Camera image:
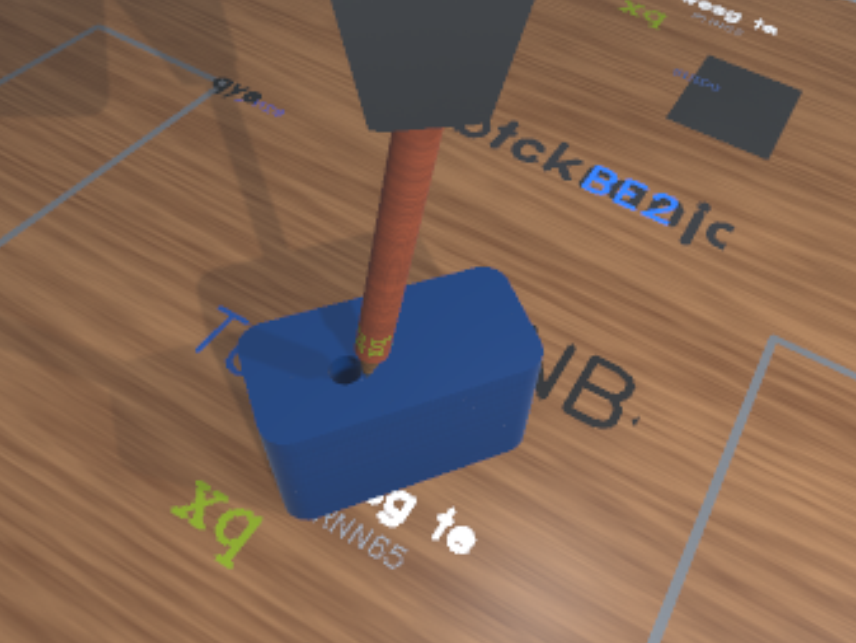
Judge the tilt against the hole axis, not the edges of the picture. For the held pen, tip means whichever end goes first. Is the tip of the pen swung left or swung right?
It's swung left.
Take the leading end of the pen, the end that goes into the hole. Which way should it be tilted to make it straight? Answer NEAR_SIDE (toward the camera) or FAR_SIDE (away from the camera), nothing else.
NEAR_SIDE
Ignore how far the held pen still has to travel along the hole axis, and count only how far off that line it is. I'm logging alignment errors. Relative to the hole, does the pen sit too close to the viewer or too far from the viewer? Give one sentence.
It sits too close to the viewer.
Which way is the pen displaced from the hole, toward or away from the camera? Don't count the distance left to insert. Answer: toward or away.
toward
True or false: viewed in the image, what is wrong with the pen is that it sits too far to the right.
True
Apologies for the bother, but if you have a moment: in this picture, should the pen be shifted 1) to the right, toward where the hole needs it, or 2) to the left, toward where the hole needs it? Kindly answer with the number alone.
2
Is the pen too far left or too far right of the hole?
right
